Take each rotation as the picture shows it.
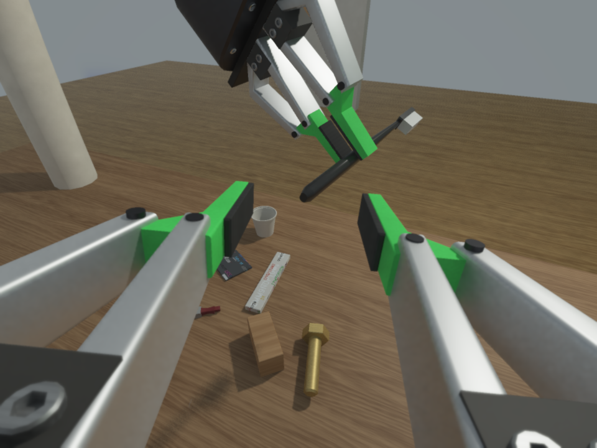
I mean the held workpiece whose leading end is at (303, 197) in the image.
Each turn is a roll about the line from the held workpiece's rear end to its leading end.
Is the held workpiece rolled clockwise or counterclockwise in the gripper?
counterclockwise
